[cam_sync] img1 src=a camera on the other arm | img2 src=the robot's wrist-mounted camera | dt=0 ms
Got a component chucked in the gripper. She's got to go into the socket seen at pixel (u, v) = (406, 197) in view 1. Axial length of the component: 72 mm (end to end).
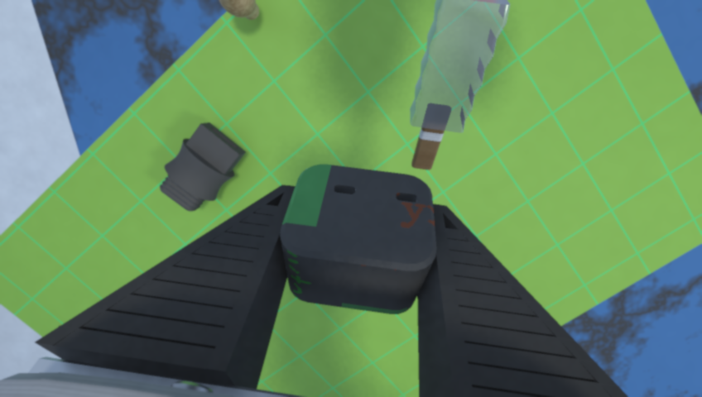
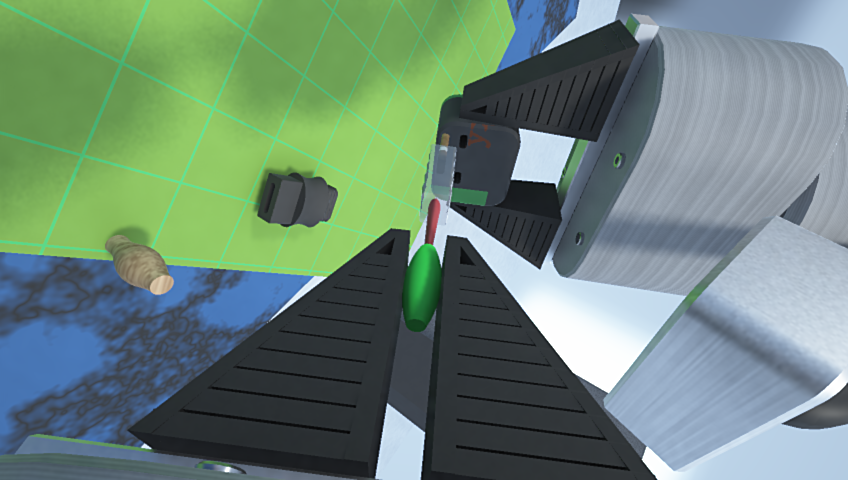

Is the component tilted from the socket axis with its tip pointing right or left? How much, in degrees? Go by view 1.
left, 1°
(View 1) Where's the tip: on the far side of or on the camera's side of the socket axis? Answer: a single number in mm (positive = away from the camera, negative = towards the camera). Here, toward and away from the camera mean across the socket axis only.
6.7
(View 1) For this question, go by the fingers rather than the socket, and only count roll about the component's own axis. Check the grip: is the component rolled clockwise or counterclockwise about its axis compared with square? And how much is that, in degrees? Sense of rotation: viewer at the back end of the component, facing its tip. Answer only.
0°
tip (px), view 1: [421, 166]
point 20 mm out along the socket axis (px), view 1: [425, 128]
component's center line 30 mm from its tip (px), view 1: [461, 37]
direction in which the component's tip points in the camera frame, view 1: [-0.08, 0.70, 0.71]
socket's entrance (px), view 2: [463, 141]
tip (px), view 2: [445, 140]
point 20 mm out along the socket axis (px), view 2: [461, 175]
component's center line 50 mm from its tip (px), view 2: [428, 245]
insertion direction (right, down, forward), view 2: [0.10, -0.69, 0.71]
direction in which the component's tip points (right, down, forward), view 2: [0.12, -0.68, 0.72]
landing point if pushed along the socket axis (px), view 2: [446, 132]
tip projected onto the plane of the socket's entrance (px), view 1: [416, 180]
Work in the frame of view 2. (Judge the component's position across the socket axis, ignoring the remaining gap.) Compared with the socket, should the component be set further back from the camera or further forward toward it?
Further back
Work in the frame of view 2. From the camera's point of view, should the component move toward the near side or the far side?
Toward the far side.
